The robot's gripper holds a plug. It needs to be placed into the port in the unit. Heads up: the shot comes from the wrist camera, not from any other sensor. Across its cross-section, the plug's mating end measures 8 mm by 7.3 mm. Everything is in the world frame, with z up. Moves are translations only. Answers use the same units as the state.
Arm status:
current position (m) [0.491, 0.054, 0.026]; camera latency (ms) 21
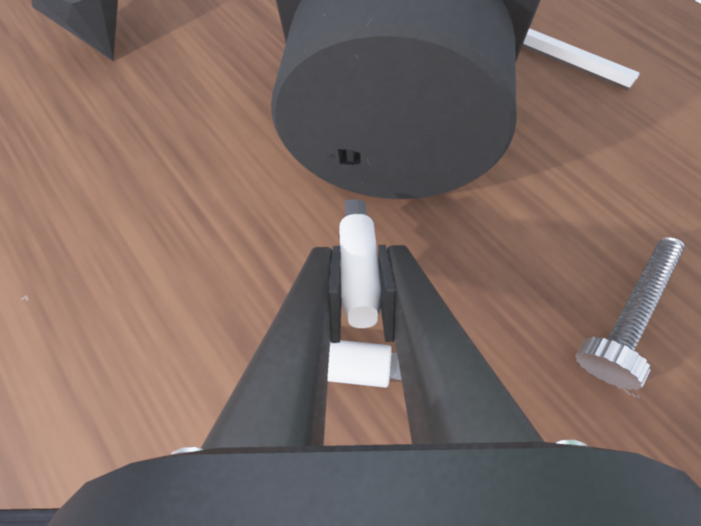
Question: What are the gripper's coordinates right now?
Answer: [0.491, 0.054, 0.026]
